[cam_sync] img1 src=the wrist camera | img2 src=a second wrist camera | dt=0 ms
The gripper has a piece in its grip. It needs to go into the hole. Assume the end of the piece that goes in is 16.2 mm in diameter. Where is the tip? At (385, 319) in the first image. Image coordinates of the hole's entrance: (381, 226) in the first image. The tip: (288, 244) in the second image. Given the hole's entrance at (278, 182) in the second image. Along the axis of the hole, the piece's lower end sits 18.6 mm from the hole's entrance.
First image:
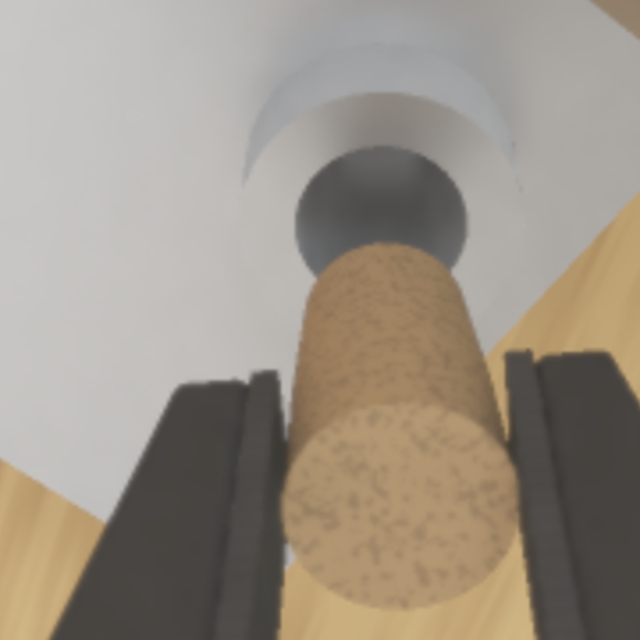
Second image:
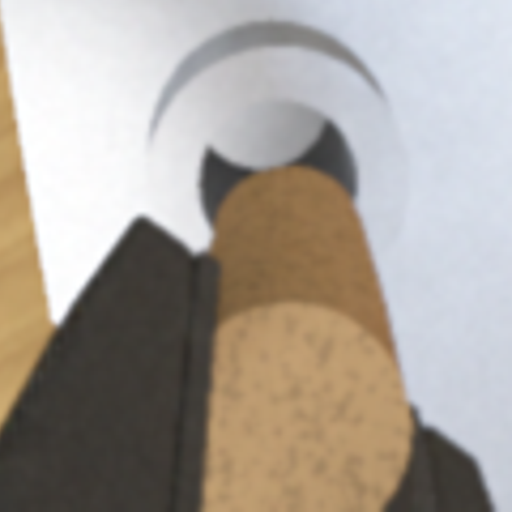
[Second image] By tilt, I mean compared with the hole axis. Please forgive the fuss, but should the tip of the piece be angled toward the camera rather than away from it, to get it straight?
No
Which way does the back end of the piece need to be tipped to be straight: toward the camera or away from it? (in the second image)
The back end needs to be tipped toward the camera.
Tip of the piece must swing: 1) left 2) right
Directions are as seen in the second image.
1
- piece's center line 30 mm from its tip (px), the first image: (399, 486)
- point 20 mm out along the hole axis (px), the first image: (383, 326)
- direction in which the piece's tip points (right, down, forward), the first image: [0.00, -0.48, 0.88]
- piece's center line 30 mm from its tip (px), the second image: (290, 403)
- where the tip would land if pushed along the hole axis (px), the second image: (276, 181)
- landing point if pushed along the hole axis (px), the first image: (382, 226)
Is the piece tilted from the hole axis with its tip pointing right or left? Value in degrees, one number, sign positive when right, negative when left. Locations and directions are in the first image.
-1
